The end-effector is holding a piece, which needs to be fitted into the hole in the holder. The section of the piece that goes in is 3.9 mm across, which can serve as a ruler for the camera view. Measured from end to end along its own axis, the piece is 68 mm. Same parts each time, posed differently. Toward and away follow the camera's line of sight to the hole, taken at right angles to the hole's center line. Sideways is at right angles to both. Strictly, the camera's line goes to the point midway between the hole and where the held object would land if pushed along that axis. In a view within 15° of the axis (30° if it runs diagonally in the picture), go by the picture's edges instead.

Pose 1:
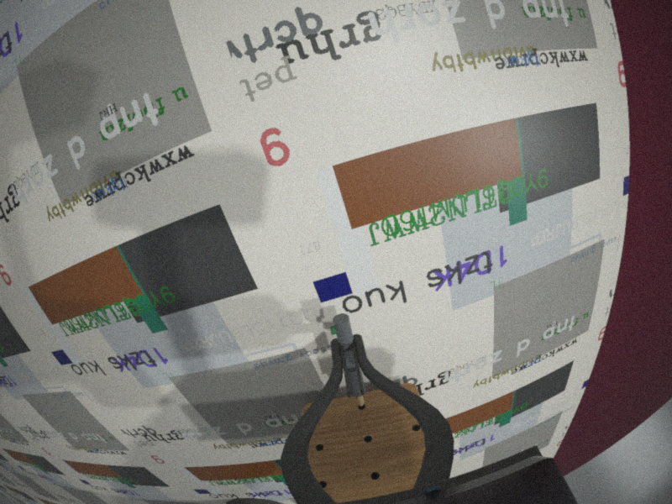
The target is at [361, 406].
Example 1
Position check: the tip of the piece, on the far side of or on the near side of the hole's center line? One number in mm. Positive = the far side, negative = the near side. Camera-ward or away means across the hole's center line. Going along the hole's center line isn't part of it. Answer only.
0.0

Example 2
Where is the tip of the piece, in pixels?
[361, 404]

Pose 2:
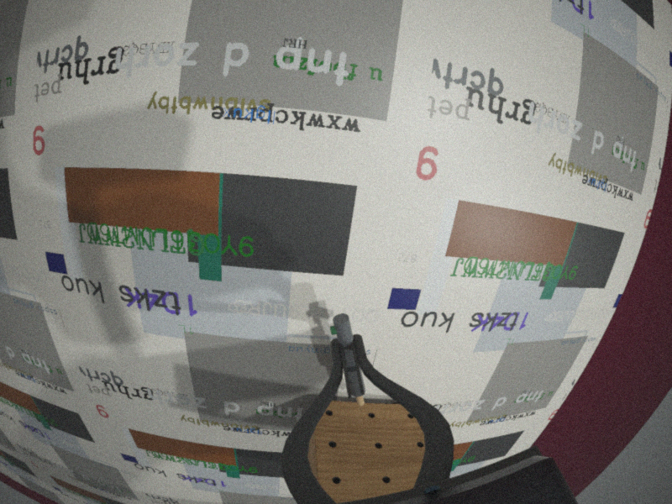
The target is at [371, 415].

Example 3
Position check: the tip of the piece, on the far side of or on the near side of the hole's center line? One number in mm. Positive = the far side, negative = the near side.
-5.8

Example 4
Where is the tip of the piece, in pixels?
[361, 404]

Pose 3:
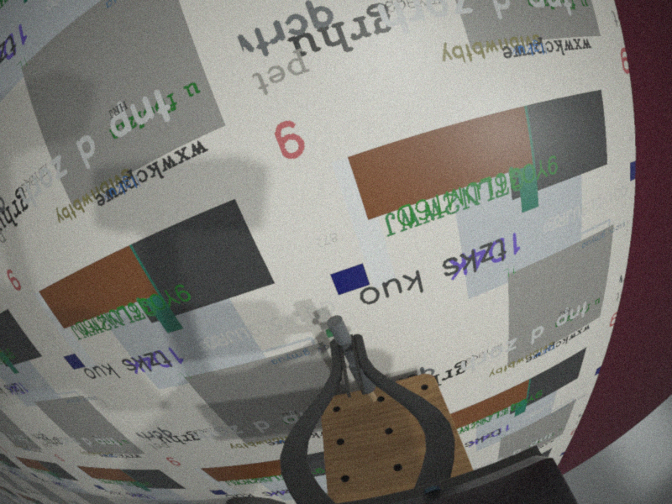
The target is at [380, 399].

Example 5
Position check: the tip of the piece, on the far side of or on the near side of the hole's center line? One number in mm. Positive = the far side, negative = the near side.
-0.5

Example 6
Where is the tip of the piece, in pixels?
[374, 400]

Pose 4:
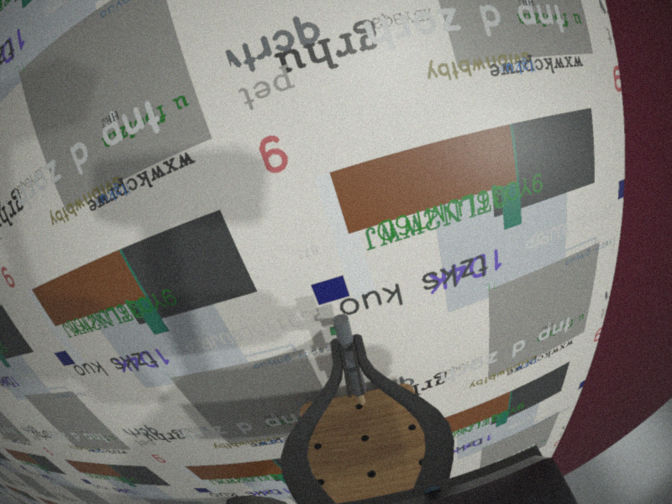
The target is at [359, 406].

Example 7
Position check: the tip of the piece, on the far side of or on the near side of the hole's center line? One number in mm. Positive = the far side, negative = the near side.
-2.3

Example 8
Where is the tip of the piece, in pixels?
[362, 403]

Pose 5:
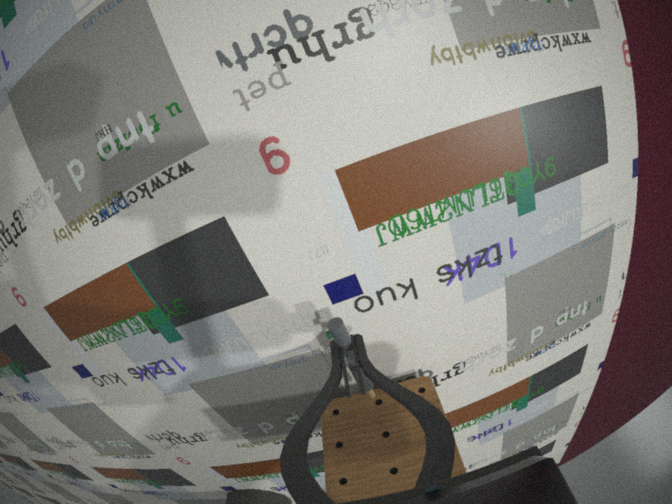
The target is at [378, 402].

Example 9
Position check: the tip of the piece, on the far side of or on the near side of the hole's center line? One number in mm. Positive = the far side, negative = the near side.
+1.9

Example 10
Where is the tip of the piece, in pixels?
[372, 396]
